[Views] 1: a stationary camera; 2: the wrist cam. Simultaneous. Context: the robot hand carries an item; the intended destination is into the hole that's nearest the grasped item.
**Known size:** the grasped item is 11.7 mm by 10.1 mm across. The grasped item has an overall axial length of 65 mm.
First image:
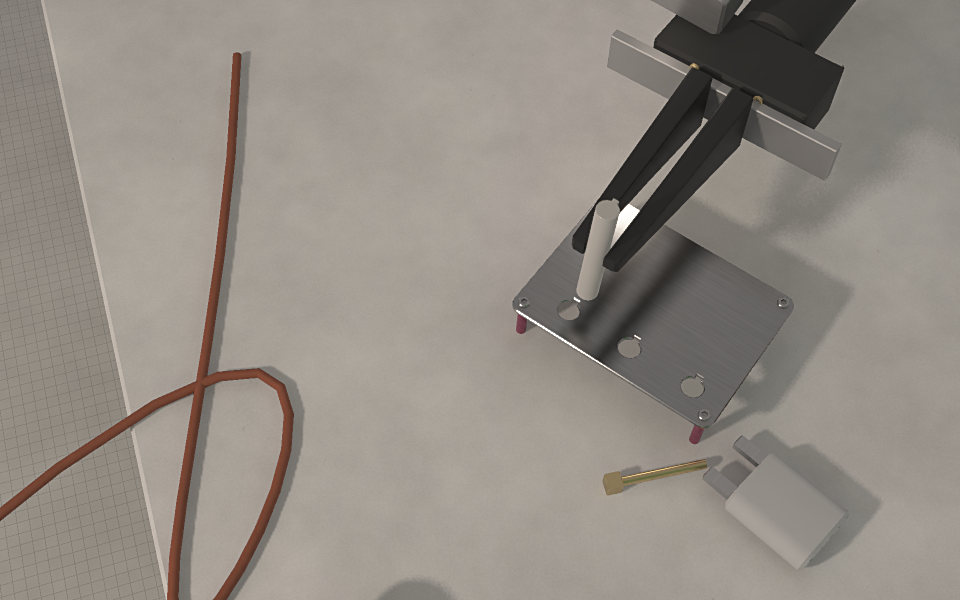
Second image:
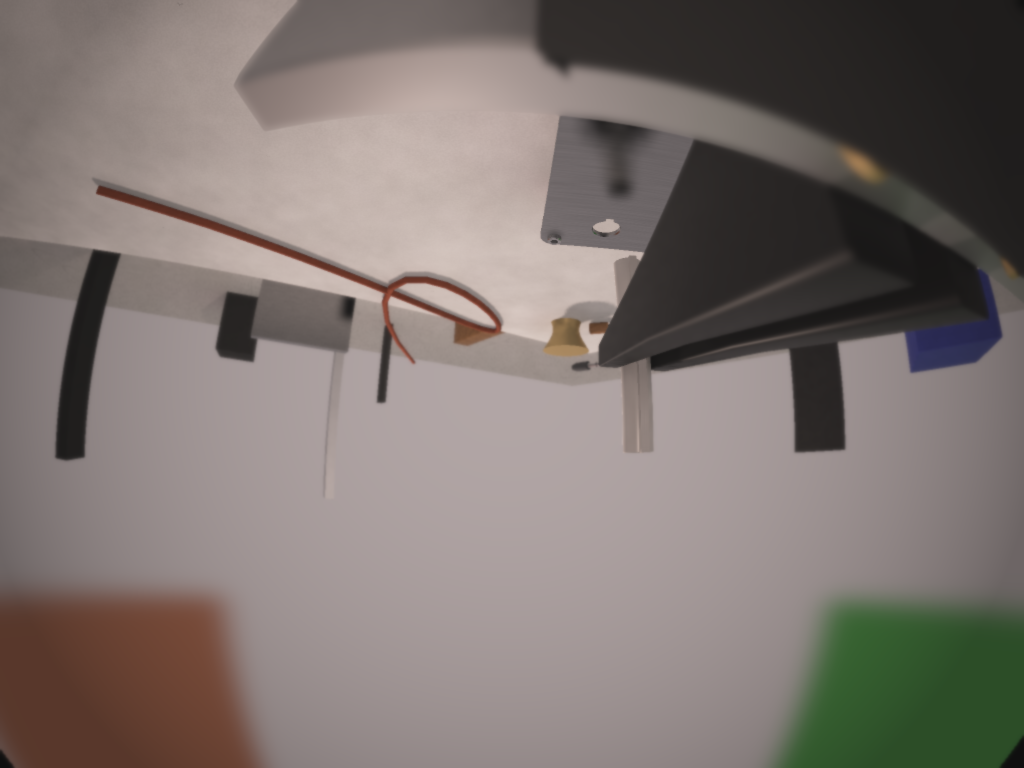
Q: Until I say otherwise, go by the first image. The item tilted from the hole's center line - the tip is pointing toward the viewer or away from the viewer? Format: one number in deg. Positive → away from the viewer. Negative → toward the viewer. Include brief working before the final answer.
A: If it were straight, the item would be seen about 33° from end-on
It's seen about 32° from end-on
Its tail end leans 33 - 32 = 1° toward the viewer, so its tip points away from the viewer
Final answer: 1

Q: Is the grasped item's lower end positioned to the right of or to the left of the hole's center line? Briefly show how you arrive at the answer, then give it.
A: Tip at (587, 291), hole at (568, 309)
Gap along the axis ≈ 16.4 mm
Pushed straight in, it lands at (583, 309)
Its miss has a component of 14.8 px to the right
Scale that way ≈ 2.13 px/mm
Offset = 14.8 / 2.13 = 6.9 mm
Final answer: Right

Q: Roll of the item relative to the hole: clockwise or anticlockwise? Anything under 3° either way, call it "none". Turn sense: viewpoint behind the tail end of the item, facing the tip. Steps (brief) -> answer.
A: Across its tip, its midline runs from (578, 285) to (596, 296)
Matched to the hole, that would run from (578, 285) to (596, 296)
So it's rolled about 0°
Final answer: none

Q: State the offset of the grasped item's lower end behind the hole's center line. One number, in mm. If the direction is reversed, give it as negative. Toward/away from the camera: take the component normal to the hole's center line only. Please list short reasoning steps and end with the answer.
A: The first image: tip at (587, 291), hole at (568, 309)
The second image: tip at (627, 263), hole at (606, 229)
Let g be the gap along the axis, d the offset away from the first image's camera, and s the offset to the right in the first image
s ≈ 6.9 mm
In the first image it looks 10.0 mm out along the axis: 0.53 g + 0.85 d - 0.01 s = 10.0
In the second image it looks 12.5 mm out along the axis: 0.85 g - 0.52 d - 0.08 s = 12.5
Solving: g = 16.4 mm, d = 1.6 mm
Final answer: 1.6

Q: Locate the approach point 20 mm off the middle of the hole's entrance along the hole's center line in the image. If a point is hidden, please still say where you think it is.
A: (572, 287)

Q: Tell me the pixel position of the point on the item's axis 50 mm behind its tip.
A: (602, 230)

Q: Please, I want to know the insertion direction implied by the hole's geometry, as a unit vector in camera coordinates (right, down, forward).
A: [-0.03, 0.53, 0.85]

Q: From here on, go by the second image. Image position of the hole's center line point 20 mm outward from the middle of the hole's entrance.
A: (609, 276)

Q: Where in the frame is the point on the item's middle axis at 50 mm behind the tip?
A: (637, 405)

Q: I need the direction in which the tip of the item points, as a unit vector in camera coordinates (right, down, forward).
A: [0.01, -0.98, 0.18]

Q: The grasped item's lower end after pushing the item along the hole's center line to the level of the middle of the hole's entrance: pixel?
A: (623, 224)

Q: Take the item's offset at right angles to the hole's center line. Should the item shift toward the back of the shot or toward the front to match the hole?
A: Toward the back

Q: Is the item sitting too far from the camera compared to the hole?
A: No
